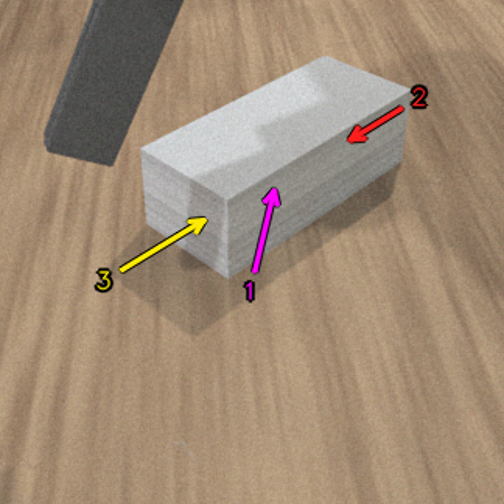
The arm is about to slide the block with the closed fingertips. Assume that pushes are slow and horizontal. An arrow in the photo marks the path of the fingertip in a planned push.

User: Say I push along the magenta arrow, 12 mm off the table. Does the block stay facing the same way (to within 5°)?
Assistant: No.
